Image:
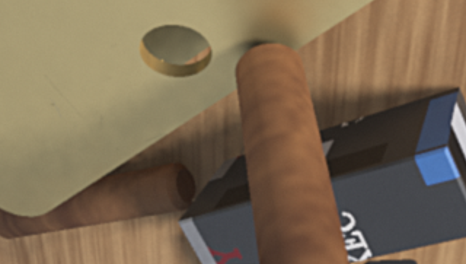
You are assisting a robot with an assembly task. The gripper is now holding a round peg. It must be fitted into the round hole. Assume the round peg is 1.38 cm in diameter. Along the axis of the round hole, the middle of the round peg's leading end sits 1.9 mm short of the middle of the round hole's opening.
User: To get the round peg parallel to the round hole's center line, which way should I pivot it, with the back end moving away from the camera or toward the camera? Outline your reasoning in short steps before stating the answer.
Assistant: Tip at (268, 63)
30 mm back along its center line: (288, 176)
If it were straight, that would be at (268, 184)
The difference has a component of 7.7 px toward the camera
At about 3.47 px/mm, that's 7.7 / 3.47 = 2.2 mm
Its back end leans asin(2.2 / 30) = 4° that way, so its tip points away from the camera
So: away
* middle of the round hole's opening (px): (175, 51)
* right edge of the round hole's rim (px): (211, 54)
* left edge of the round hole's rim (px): (139, 49)
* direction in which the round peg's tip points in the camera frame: [-0.14, -0.68, 0.72]
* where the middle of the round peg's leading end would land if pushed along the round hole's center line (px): (268, 57)
